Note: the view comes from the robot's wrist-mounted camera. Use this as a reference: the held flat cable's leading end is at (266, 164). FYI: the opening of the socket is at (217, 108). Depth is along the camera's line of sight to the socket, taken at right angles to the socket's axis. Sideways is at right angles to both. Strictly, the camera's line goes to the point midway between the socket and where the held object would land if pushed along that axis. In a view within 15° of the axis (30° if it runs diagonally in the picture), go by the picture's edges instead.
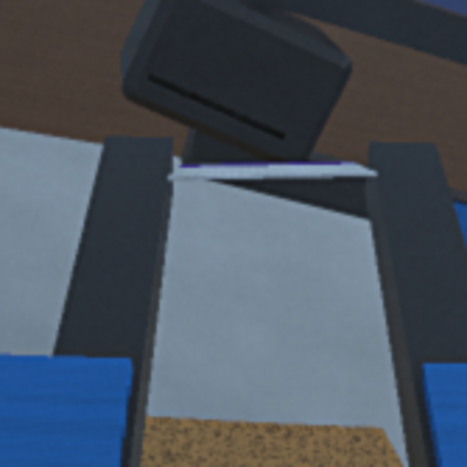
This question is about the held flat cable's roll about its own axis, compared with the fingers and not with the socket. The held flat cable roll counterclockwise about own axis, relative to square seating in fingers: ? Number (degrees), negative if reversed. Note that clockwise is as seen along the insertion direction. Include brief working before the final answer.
Across its leading end, its midline runs from (185, 166) to (347, 162)
Square in the fingers, that would run from (185, 162) to (347, 166)
So it's rolled about 2° counterclockwise
So: 2
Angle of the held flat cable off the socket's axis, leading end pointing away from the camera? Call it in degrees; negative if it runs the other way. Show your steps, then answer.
If it were straight, the held flat cable would be seen about 19° from end-on
It's seen about 3° from end-on
Its tail end leans 19 - 3 = 16° toward the camera, so its leading end points away from the camera
So: 16
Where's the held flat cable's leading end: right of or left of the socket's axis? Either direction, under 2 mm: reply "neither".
right
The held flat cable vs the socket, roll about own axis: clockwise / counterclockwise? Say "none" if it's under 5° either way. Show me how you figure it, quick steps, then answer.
Across its leading end, its midline runs from (185, 166) to (347, 162)
Matched to the socket, that would run from (193, 129) to (339, 198)
So it's rolled about 26° counterclockwise
So: counterclockwise
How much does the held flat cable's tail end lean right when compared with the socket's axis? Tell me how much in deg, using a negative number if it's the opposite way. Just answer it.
0
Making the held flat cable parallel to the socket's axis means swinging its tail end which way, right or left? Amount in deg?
0°
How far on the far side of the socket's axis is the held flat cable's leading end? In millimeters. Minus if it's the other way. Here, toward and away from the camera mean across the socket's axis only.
4.7
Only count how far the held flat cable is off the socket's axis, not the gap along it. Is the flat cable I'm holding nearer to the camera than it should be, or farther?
It's farther than it should be.
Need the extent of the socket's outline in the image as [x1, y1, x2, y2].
[147, 74, 286, 140]
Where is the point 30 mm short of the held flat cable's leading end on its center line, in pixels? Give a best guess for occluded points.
(270, 173)
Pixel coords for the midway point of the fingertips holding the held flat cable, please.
(270, 163)
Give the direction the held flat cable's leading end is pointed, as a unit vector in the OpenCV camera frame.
[-0.01, -0.07, 1.00]
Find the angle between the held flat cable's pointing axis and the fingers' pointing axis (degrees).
26°
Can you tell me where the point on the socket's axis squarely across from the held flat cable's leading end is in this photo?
(233, 150)
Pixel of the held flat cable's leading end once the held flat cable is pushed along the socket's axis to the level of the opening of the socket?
(246, 120)
